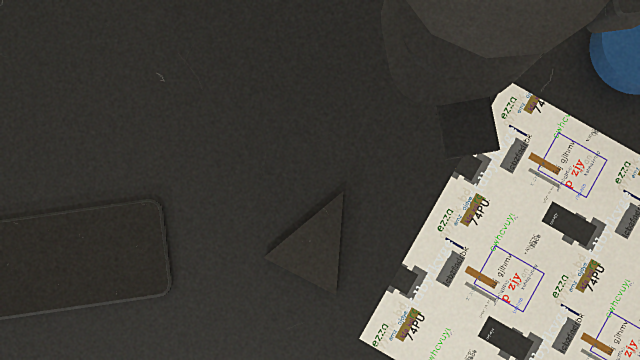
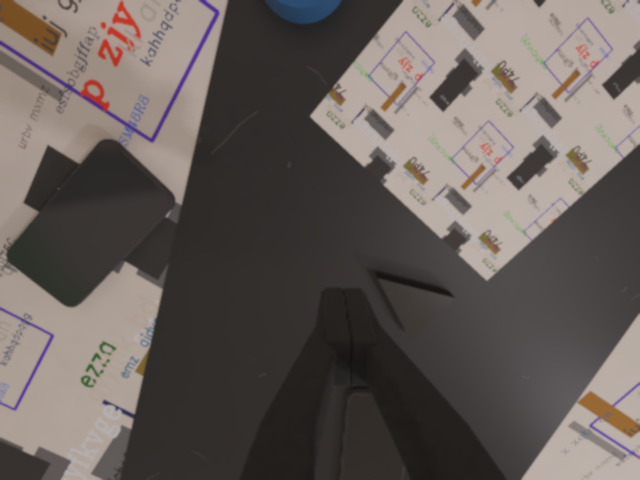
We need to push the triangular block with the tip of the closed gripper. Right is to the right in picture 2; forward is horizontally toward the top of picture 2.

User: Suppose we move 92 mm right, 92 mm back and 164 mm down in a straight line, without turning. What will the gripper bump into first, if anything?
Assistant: The triangular block
